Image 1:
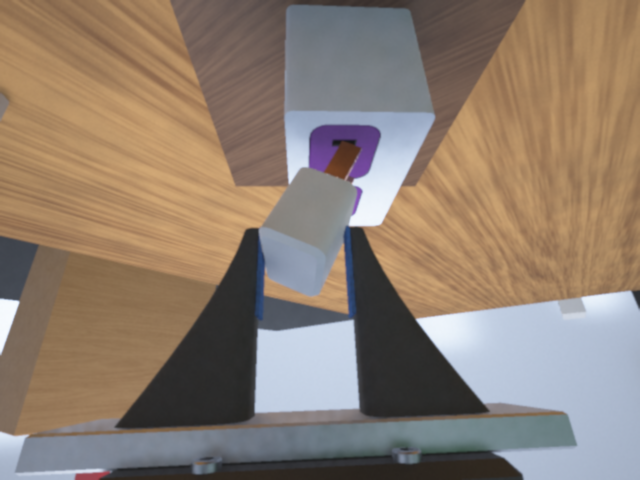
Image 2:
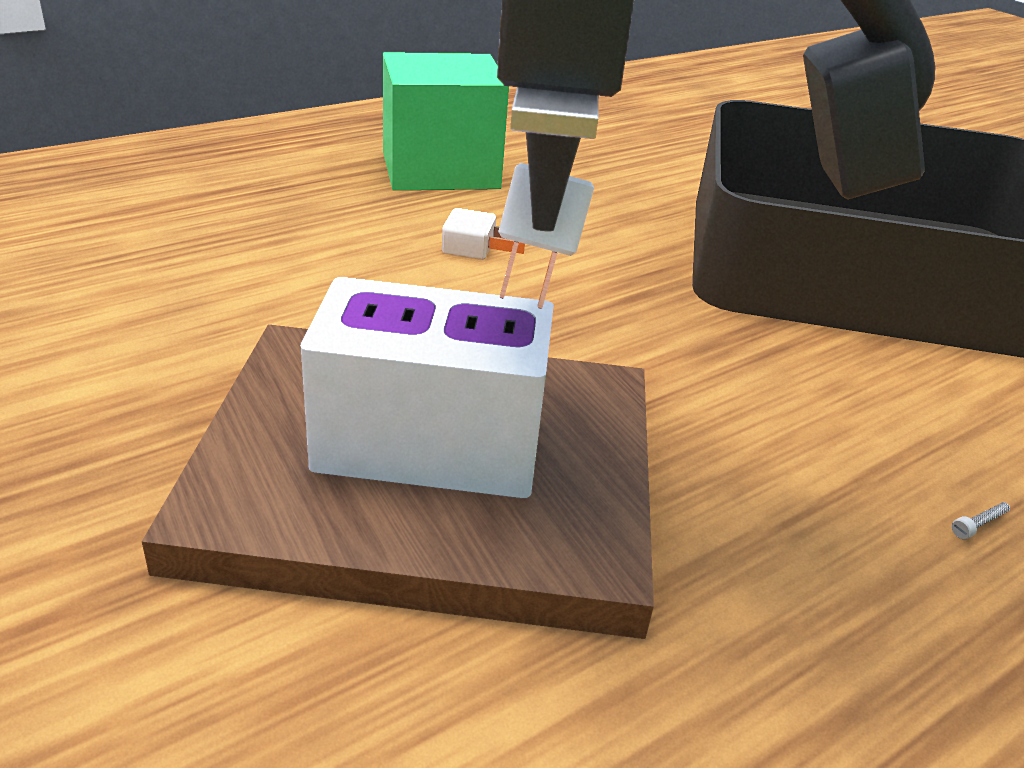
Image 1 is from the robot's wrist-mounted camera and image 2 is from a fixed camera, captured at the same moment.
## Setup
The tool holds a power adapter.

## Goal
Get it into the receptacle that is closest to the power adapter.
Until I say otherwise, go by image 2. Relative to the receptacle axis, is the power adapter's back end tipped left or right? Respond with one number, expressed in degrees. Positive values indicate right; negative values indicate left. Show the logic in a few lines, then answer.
Tip at (520, 302)
20 mm back along its center line: (536, 242)
If it were straight, that would be at (526, 247)
The difference has a component of 10.9 px right
At about 3.17 px/mm, that's 10.9 / 3.17 = 3.4 mm
Its back end leans asin(3.4 / 20) = 10° that way, so its tip points left
So: 10

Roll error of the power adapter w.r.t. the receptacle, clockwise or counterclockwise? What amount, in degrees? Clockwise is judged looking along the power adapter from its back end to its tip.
counterclockwise, 1°

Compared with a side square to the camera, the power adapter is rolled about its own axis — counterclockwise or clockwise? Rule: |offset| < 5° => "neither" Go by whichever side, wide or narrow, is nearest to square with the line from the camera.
neither

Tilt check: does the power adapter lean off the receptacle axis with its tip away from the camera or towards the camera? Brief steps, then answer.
If it were straight, the power adapter would be seen about 59° from end-on
It's seen about 85° from end-on
Its back end leans 85 - 59 = 26° away from the camera, so its tip points towards the camera
So: towards

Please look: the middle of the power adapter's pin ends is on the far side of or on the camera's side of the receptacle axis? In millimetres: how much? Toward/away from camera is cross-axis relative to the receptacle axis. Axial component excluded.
camera's side, 1.0 mm
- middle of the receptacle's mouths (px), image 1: (342, 155)
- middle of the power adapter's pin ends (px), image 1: (348, 161)
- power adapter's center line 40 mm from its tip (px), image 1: (293, 262)
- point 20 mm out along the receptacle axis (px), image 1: (345, 204)
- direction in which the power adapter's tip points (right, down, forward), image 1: [0.39, -0.76, 0.52]
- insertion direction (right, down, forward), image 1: [-0.03, -0.92, 0.40]
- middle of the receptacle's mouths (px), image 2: (490, 324)
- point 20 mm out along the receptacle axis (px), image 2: (494, 271)
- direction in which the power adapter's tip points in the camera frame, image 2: [-0.26, 0.95, 0.18]
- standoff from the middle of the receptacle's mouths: 9.8 mm
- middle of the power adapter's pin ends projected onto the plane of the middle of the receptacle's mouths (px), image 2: (518, 328)
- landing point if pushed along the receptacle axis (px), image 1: (346, 137)

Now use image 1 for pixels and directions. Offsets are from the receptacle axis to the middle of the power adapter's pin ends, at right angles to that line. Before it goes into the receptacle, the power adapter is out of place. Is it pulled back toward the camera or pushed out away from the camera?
Pulled back

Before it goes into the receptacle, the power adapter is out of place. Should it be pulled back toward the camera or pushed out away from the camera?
Pushed out
